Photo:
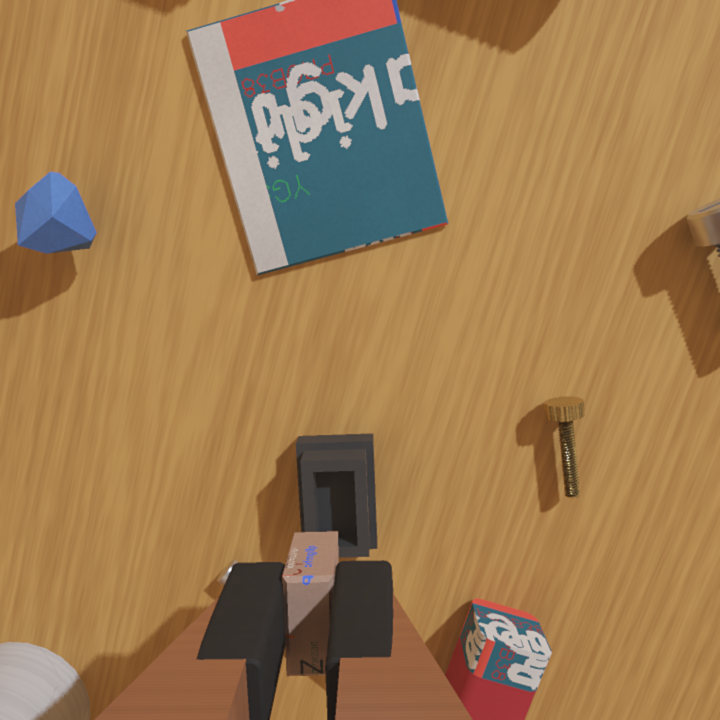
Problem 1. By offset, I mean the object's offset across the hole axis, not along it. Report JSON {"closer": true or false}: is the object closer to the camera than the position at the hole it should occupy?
{"closer": false}
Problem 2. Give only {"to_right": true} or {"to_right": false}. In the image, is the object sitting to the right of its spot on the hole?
{"to_right": false}
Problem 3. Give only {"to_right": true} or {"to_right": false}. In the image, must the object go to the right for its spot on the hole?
{"to_right": true}
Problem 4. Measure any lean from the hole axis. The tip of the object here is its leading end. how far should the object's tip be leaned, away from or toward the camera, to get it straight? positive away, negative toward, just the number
-5°
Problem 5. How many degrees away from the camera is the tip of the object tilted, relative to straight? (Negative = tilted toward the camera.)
5°
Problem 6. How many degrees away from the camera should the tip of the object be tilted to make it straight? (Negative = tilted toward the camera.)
-5°
